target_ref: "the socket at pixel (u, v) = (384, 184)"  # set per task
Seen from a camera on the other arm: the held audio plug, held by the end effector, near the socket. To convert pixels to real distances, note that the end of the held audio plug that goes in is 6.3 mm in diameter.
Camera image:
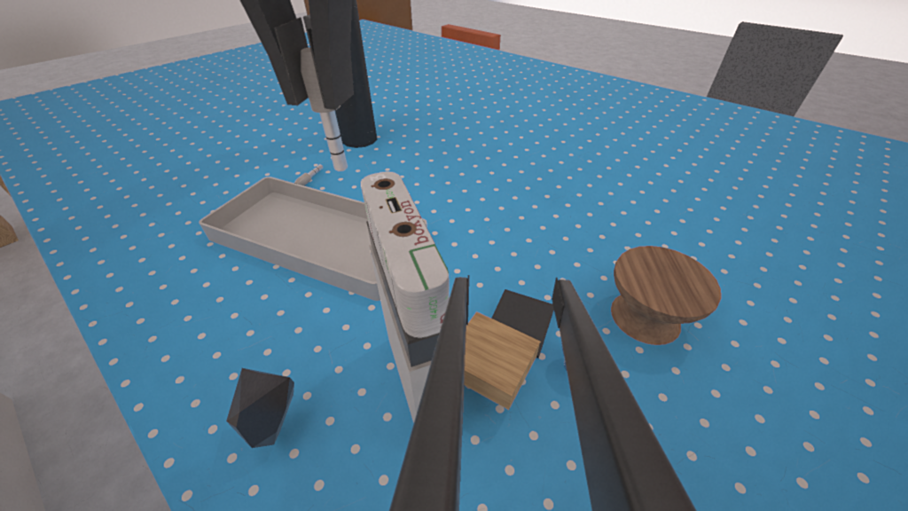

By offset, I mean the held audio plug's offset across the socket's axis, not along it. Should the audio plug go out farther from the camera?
Yes
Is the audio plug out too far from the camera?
No
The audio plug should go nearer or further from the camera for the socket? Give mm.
Further, 9 mm.
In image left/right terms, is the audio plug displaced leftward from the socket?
Yes
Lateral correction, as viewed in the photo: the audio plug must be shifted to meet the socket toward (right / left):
Right
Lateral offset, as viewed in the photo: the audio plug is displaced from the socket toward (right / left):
Left
